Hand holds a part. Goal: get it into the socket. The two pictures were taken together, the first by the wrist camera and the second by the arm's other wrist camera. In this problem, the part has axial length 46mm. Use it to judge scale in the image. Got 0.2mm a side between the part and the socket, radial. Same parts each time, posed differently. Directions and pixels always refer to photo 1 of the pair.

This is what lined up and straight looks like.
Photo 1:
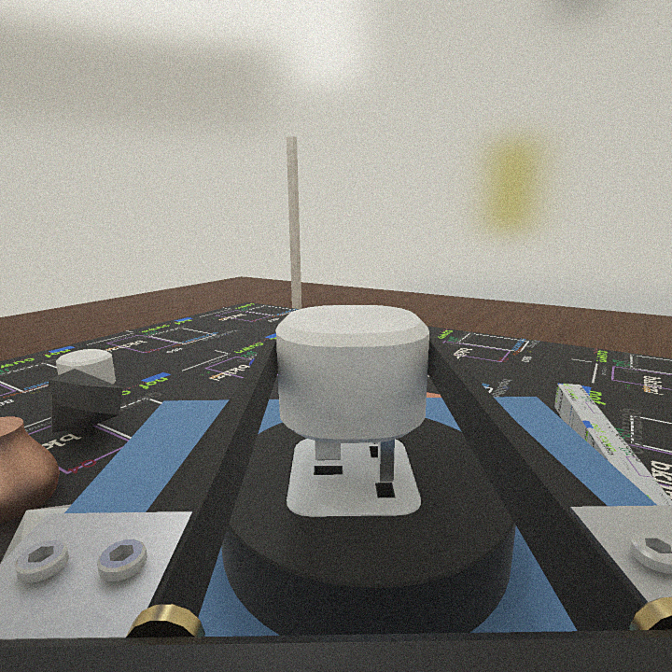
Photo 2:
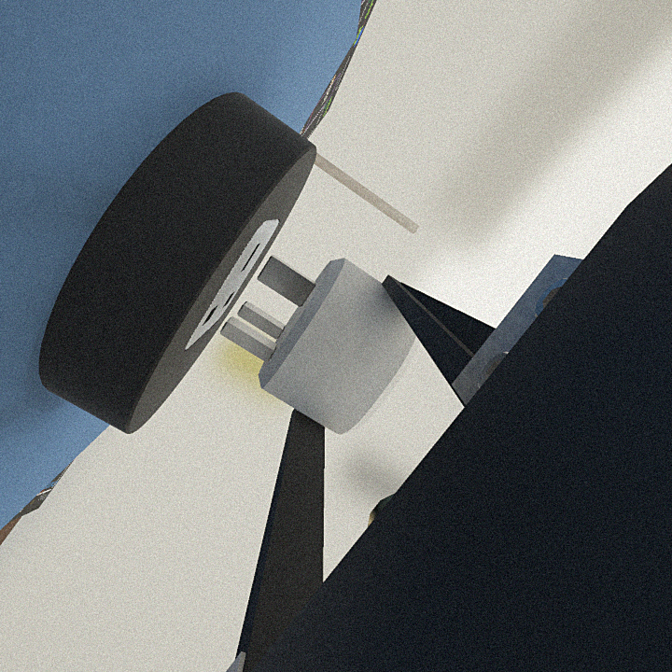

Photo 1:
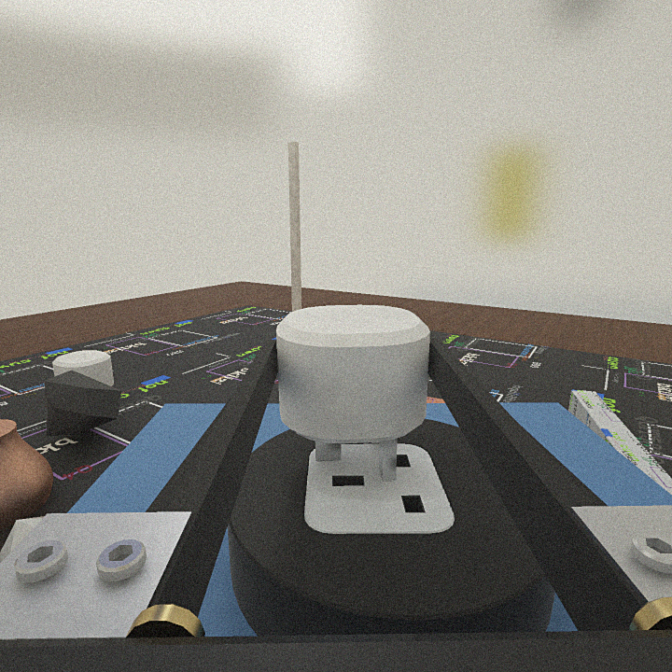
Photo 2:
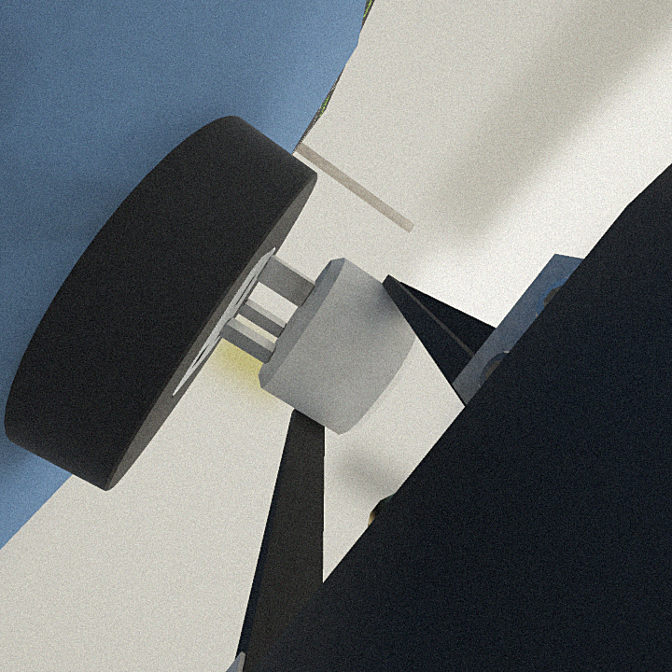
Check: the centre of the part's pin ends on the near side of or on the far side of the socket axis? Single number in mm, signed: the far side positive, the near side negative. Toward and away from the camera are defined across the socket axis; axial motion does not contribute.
12

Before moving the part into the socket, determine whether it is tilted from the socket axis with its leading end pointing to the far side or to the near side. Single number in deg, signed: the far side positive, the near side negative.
1
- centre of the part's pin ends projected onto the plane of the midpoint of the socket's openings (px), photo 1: (351, 458)
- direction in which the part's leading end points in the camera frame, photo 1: [0.01, 0.96, 0.26]
